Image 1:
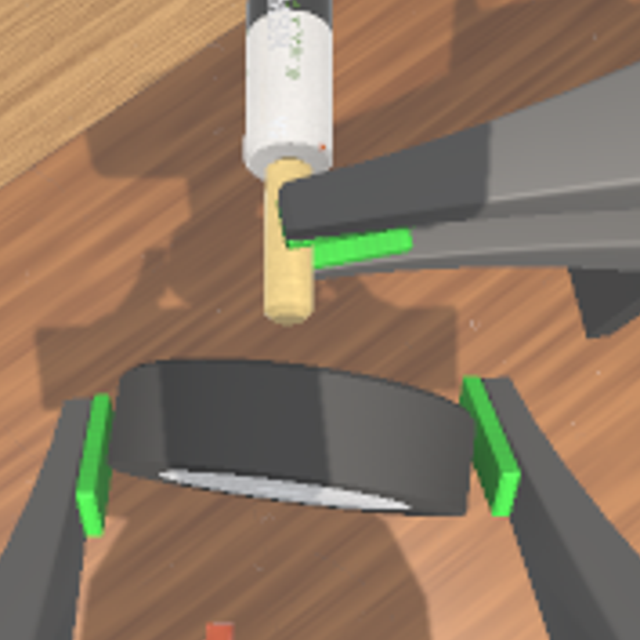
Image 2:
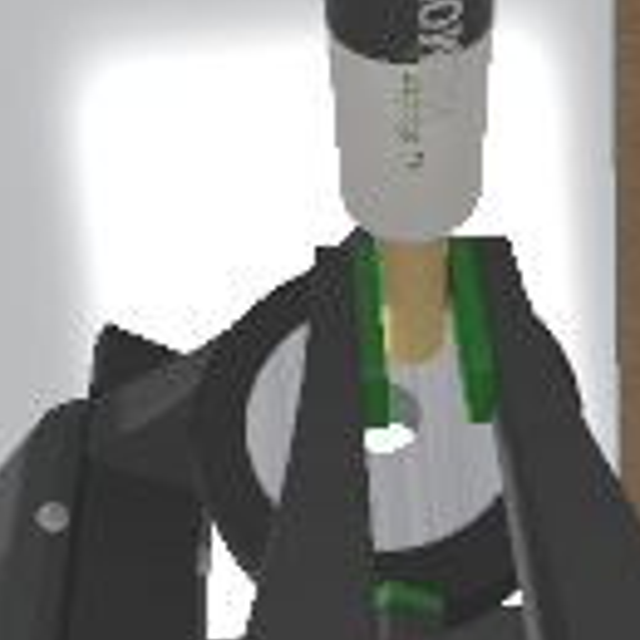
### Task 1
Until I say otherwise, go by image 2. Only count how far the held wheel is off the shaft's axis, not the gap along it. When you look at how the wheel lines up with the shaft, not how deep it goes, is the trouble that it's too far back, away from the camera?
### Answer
No

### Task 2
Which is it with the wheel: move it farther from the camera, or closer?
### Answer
Move it farther from the camera, 1.0 mm.

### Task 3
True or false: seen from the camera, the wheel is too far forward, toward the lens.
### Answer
True

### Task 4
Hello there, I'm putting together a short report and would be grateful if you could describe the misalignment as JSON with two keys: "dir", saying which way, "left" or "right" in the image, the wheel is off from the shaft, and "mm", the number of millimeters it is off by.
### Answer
{"dir": "left", "mm": 3.6}

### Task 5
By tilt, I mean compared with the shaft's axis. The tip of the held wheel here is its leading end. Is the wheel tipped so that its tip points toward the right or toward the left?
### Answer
Its tip points toward the left.

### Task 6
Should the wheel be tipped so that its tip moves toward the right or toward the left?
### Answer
Its tip should move toward the right.

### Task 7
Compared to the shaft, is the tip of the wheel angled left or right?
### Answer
Left.

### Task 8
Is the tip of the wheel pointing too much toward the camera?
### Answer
Yes

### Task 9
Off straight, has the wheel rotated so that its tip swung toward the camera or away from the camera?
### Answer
Toward the camera
